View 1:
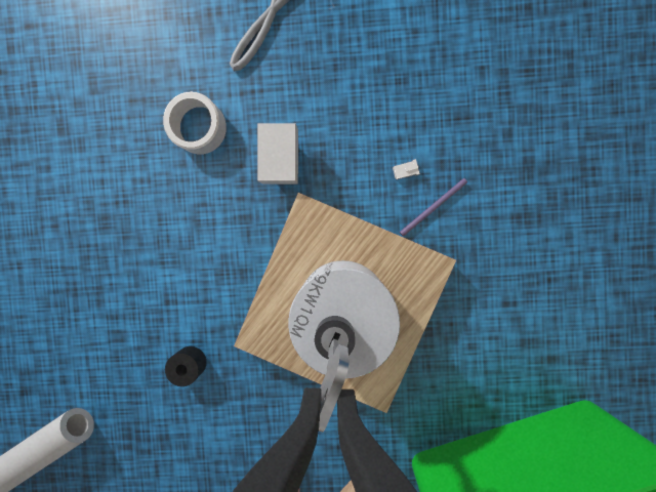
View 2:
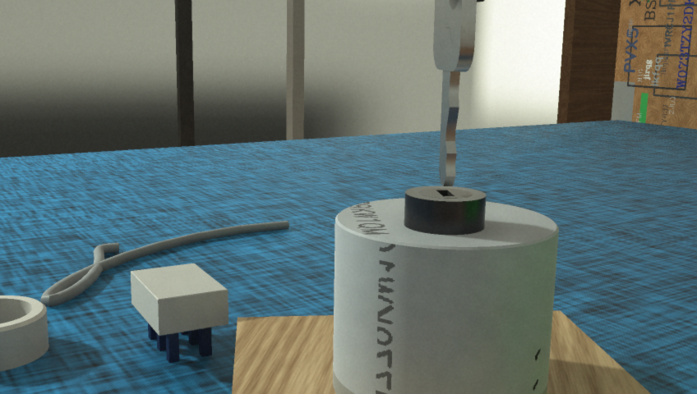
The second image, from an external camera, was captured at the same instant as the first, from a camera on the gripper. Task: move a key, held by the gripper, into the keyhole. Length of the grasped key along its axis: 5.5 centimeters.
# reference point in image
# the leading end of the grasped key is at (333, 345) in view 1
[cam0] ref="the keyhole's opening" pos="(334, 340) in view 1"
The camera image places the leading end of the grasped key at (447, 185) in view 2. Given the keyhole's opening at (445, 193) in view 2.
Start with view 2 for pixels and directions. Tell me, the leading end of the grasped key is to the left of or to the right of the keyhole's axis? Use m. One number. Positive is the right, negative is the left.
0.0003

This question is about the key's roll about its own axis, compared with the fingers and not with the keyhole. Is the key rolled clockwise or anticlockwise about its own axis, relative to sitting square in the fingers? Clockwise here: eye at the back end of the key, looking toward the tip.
Clockwise

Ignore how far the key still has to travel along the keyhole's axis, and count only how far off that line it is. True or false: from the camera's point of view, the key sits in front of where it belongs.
True
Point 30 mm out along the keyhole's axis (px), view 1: (333, 364)
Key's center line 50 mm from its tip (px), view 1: (330, 395)
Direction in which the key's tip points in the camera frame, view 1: [0.04, -0.04, 1.00]
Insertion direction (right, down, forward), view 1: [0.04, -0.04, 1.00]
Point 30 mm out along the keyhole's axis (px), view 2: (450, 77)
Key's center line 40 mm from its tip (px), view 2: (453, 27)
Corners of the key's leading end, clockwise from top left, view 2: (441, 184), (450, 184), (452, 186), (443, 186)
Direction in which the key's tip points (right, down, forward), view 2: [-0.02, 0.98, 0.19]
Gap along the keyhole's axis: 0.0024 m
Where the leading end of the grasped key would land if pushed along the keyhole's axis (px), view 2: (446, 194)
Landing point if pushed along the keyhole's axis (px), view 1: (333, 343)

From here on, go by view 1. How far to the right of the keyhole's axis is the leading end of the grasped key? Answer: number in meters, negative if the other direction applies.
-0.0006

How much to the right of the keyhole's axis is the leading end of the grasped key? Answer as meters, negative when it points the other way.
-0.0006
